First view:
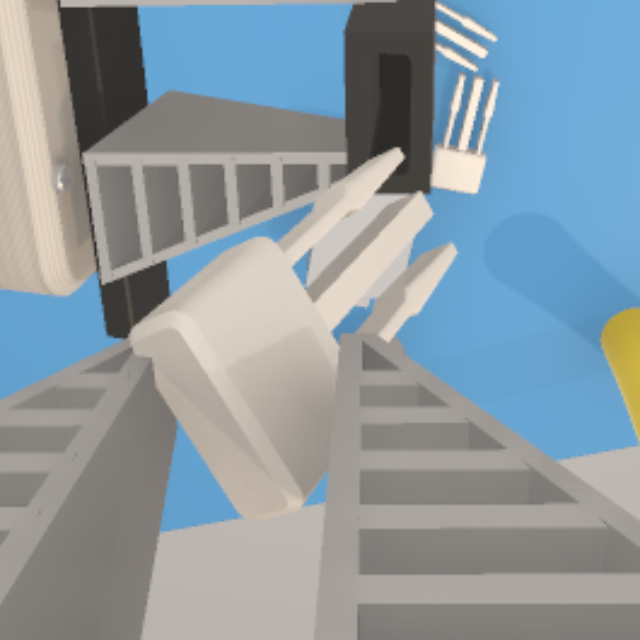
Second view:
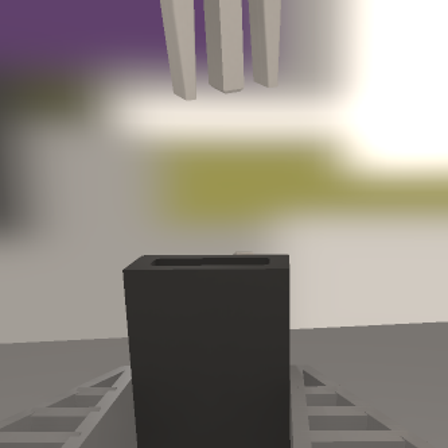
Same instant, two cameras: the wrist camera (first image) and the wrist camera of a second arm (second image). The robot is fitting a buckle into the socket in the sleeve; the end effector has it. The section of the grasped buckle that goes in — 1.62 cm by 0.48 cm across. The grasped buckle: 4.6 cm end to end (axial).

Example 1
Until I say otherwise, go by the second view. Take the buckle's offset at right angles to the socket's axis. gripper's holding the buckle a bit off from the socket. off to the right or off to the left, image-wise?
to the right
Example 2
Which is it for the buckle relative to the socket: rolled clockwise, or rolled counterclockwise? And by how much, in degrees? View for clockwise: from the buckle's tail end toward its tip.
counterclockwise, 32°
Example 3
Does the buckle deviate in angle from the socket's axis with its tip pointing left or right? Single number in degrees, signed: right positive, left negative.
+1
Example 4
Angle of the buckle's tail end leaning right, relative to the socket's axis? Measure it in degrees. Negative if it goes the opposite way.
-1
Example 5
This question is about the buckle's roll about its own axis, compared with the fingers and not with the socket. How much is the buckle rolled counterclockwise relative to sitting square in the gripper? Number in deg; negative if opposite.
+32
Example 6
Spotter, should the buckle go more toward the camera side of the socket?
Yes
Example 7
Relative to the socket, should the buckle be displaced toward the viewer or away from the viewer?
Toward the viewer
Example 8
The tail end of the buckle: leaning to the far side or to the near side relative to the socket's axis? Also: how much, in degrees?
near side, 19°
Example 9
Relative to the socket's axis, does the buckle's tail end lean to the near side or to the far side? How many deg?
near side, 19°
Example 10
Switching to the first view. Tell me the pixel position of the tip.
[412, 207]
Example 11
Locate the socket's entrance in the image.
[388, 116]
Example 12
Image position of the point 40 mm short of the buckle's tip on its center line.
[244, 388]
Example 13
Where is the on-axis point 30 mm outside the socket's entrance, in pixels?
[374, 206]
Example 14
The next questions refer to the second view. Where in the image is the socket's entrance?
[211, 261]
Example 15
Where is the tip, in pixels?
[226, 89]
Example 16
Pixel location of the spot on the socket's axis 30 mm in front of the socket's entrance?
[202, 39]
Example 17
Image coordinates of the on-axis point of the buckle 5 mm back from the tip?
[224, 51]
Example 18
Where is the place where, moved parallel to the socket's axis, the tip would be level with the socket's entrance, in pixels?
[231, 256]
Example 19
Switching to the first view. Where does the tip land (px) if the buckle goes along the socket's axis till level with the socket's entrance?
[418, 135]
